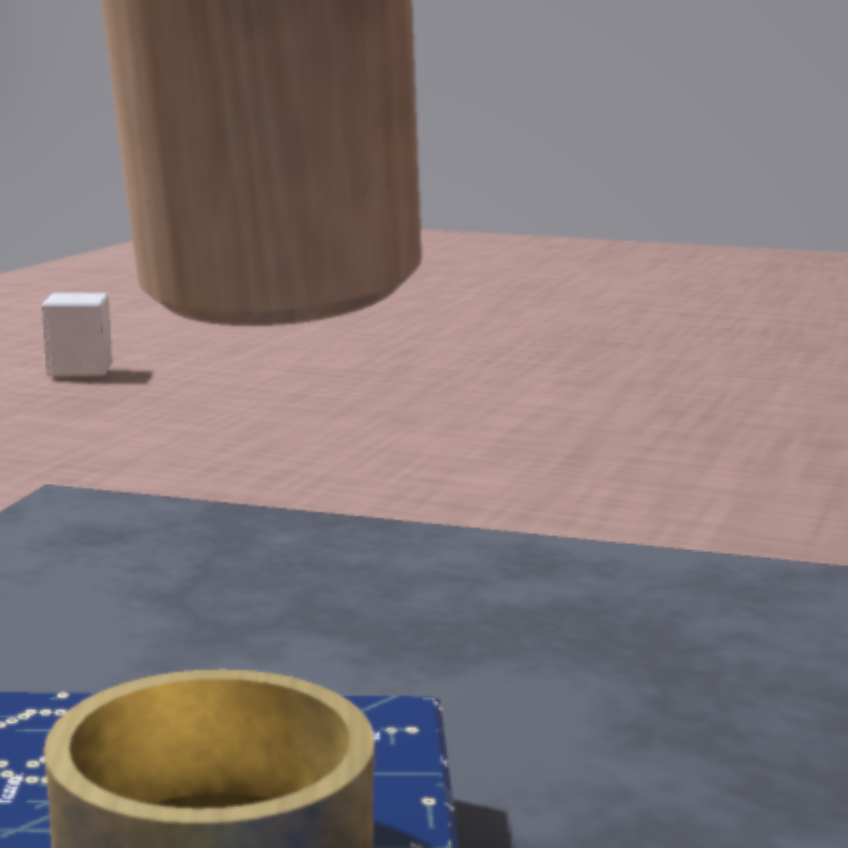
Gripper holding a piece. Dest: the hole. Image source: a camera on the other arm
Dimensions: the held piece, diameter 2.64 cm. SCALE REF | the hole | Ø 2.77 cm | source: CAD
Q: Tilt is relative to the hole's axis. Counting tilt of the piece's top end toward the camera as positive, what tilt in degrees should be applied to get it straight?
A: -7°
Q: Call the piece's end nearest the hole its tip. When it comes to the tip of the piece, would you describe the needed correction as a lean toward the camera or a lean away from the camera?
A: Toward
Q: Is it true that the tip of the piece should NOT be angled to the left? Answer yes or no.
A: no
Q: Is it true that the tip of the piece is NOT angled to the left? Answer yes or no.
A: yes
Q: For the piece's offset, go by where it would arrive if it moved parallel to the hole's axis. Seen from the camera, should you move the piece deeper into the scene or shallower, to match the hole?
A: Shallower
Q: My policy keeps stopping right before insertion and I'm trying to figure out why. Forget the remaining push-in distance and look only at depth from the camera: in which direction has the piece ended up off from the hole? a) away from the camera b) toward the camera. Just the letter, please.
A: a
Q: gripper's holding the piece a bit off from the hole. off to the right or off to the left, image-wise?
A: to the right
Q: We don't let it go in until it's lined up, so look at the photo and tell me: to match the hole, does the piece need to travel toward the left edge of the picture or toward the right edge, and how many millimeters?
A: Toward the left edge, 8 mm
